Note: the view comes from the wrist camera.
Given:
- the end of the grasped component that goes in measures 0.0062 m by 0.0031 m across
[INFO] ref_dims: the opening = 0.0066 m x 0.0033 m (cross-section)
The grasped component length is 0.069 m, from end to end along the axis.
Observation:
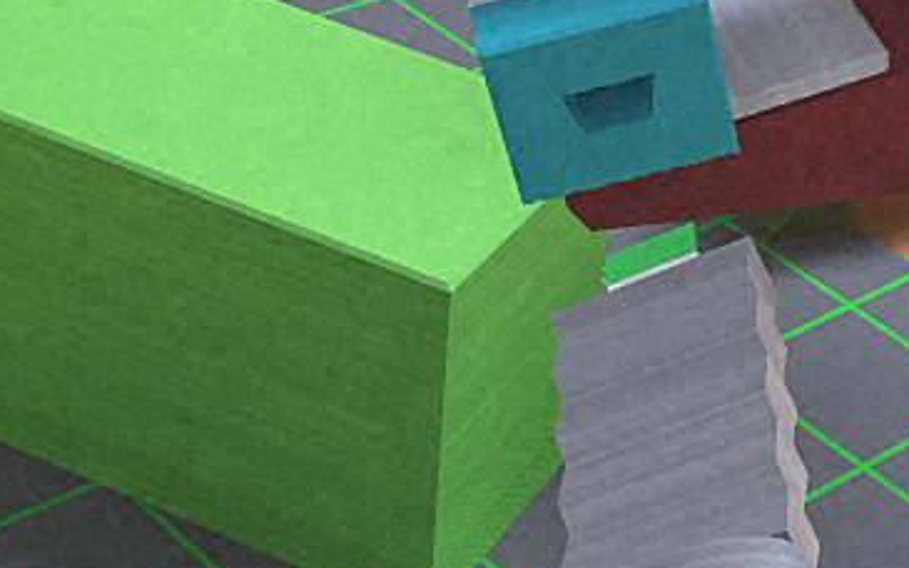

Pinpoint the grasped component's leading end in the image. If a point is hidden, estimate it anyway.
(658, 255)
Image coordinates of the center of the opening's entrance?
(612, 106)
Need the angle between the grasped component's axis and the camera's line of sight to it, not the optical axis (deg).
36 degrees
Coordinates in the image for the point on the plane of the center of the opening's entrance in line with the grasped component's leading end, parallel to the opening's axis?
(631, 147)
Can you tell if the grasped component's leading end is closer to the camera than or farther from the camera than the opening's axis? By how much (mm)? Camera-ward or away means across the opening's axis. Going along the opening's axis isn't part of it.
farther, 3.5 mm
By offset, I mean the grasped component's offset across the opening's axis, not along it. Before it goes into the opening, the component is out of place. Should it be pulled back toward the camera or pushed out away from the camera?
Pulled back
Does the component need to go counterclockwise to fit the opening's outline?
No
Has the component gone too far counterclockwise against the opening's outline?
Yes
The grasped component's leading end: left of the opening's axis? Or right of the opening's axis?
right
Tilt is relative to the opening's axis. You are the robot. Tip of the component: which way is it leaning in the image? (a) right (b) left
a
